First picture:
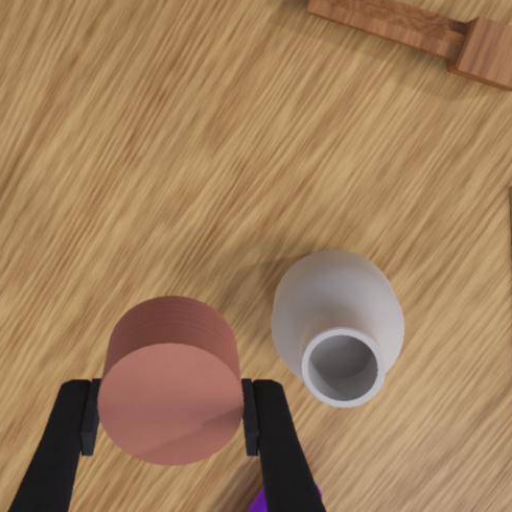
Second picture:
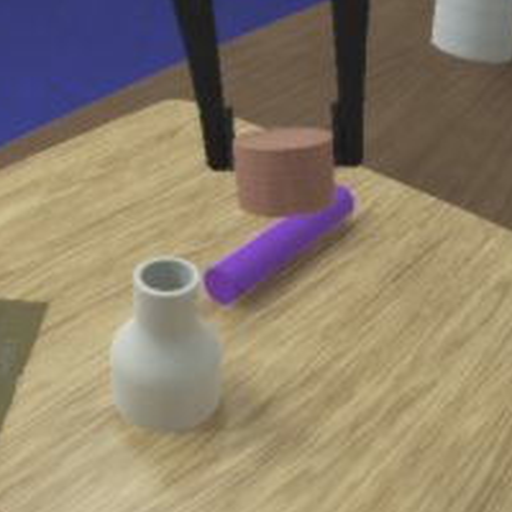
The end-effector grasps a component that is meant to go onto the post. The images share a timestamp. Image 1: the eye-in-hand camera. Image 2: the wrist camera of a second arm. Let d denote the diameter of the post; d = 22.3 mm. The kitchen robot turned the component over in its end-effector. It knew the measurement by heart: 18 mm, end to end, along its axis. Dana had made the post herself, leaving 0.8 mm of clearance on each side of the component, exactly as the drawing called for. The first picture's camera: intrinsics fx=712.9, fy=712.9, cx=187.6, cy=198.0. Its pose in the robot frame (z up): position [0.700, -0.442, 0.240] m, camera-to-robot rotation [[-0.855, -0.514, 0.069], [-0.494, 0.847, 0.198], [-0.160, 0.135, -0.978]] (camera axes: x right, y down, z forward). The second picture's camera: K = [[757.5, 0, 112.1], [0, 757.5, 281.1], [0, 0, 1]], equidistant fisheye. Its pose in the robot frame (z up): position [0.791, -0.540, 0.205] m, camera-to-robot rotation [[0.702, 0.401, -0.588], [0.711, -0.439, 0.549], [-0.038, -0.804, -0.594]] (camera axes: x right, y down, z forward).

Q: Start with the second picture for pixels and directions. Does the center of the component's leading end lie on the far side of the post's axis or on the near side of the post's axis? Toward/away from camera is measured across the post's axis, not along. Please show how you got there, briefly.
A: The second picture: leading end at (286, 202), post at (167, 275)
The first picture: leading end at (172, 352), post at (342, 368)
Let g be the gap along the axis, d the offset away from the second picture's camera, and s the offset to the right in the second picture
s ≈ 35.2 mm
In the second picture it looks 20.3 mm out along the axis: 0.81 g + 0.59 d - 0.05 s = 20.3
In the first picture it looks -6.4 mm out along the axis: 0.36 g + 0.93 d - 0.04 s = -6.4
Solving: g = 43.4 mm, d = -22.2 mm
Answer: Near side
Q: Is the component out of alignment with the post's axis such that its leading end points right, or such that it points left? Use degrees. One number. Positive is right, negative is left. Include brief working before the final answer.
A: Leading end at (286, 202)
10 mm back along its center line: (284, 167)
If it were straight, that would be at (289, 170)
The difference has a component of 4.7 px left
At about 3.65 px/mm, that's 4.7 / 3.65 = 1.3 mm
Its back end leans asin(1.3 / 10) = 7° that way, so its leading end points right
Answer: 7
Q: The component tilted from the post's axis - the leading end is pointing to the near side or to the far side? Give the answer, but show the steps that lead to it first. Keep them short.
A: If it were straight, the component would be seen about 60° from end-on
It's seen about 73° from end-on
Its back end leans 73 - 60 = 13° to the far side, so its leading end points to the near side
Answer: Near side
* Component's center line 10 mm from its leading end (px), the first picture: (171, 380)
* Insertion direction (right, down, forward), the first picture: [0.16, -0.14, 0.98]
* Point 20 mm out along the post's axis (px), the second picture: (167, 224)
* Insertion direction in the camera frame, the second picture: [0.04, 0.80, 0.59]
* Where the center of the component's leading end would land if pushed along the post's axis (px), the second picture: (273, 323)
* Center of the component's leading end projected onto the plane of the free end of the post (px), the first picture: (201, 296)
